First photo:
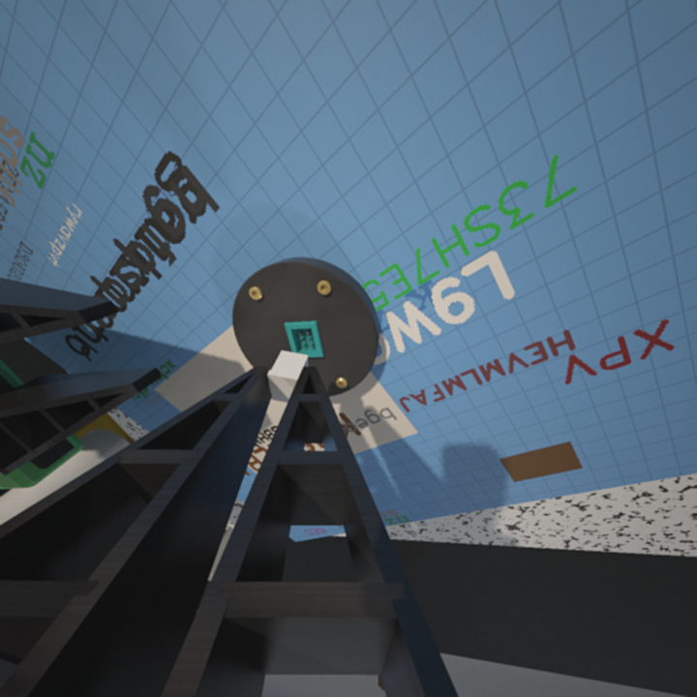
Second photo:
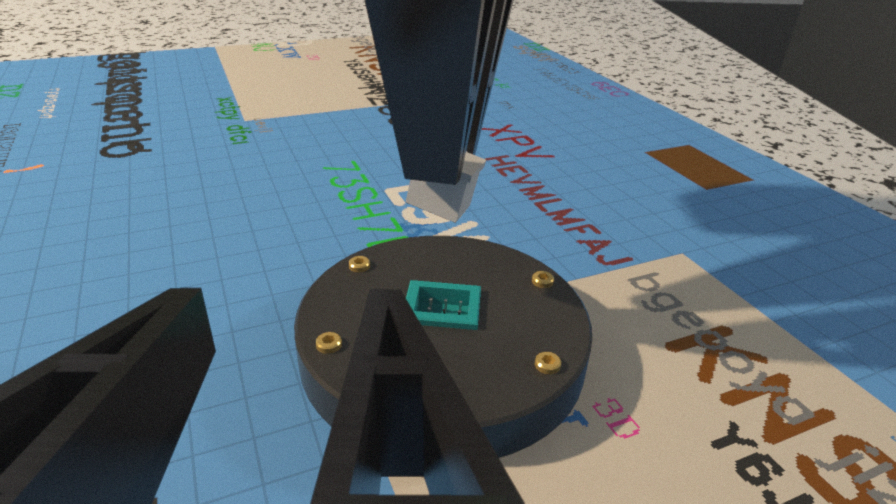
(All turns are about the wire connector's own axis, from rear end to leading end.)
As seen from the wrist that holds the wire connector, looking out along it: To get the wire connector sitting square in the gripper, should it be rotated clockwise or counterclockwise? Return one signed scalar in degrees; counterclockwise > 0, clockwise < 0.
6

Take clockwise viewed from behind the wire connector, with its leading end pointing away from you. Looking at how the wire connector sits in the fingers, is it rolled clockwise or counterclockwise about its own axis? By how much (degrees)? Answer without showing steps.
clockwise, 6°
